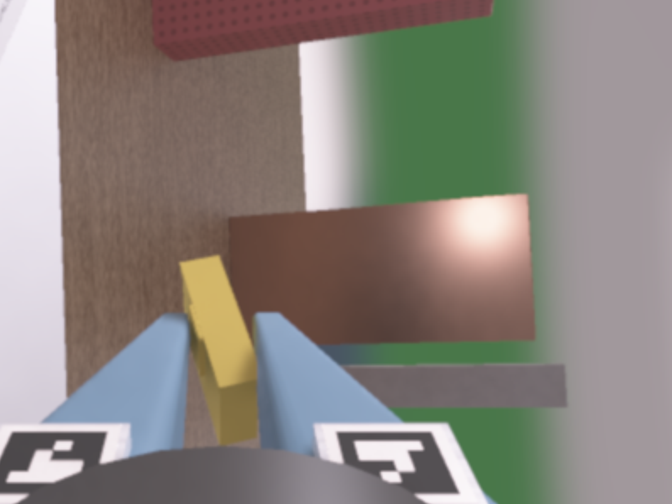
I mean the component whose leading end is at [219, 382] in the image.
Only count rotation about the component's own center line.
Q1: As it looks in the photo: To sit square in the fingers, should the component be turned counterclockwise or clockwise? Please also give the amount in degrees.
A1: clockwise, 15 degrees
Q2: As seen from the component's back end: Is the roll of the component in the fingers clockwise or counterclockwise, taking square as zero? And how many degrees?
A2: counterclockwise, 15 degrees
